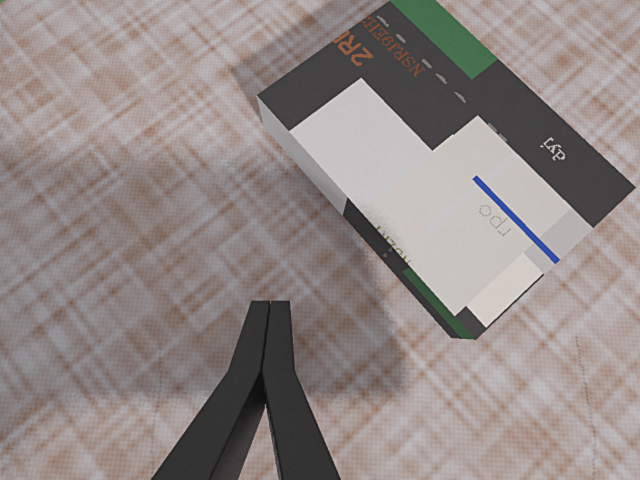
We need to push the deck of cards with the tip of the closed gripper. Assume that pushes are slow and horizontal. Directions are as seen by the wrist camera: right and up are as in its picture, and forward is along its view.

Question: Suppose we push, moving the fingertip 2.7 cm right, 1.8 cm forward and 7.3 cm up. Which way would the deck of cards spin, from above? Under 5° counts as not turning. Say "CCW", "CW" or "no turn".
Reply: CW
